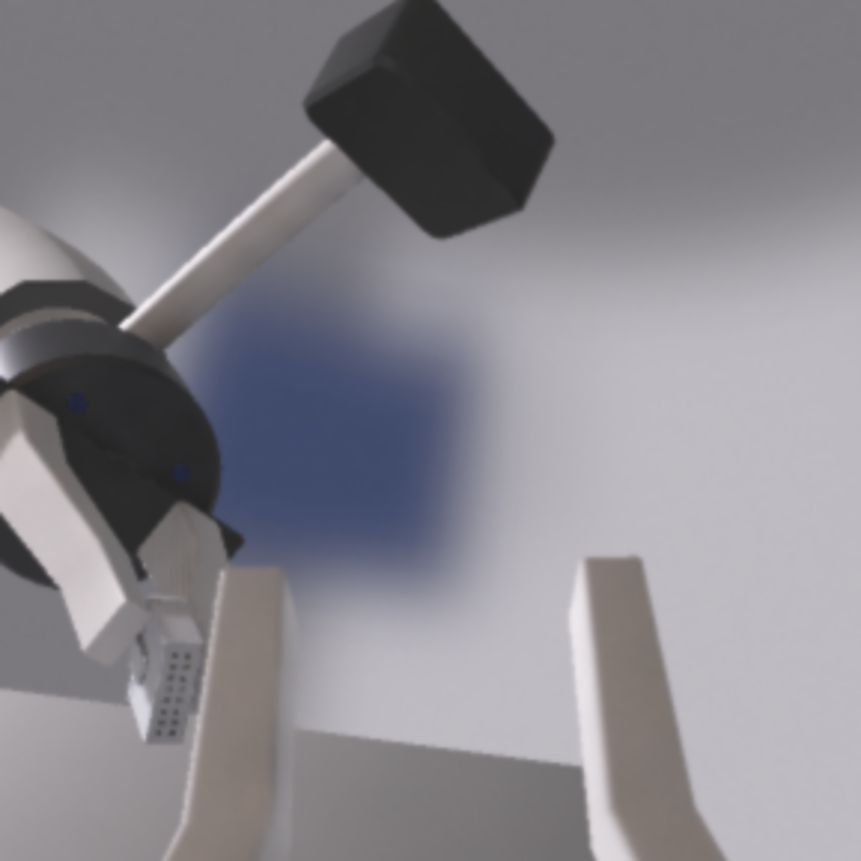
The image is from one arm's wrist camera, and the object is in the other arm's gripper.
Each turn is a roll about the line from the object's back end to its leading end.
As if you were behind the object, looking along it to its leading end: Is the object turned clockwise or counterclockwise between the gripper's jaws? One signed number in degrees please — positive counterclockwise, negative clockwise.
-27.6
